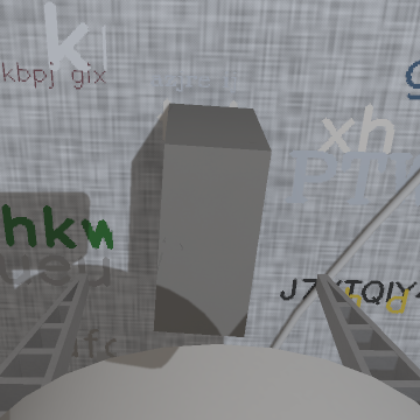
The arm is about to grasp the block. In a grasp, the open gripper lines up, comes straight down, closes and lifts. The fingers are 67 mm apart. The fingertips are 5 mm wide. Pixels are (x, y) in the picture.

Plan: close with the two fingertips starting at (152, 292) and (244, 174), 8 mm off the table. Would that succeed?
No
